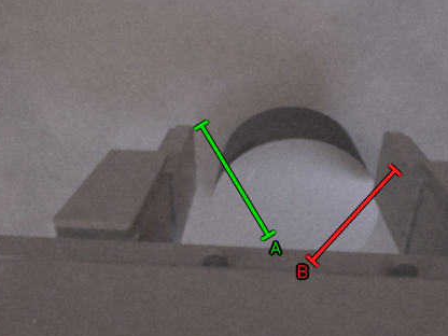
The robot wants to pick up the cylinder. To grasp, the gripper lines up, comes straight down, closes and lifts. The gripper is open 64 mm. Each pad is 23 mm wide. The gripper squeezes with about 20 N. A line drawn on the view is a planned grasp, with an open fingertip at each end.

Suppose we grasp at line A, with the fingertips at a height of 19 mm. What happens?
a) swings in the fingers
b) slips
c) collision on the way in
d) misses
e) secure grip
c
